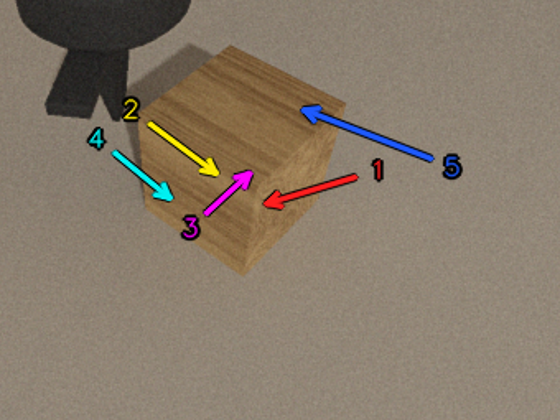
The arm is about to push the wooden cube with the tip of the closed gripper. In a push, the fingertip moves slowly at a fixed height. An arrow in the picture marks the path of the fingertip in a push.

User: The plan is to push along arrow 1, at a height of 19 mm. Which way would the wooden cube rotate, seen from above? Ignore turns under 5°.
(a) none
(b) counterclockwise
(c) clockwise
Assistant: c
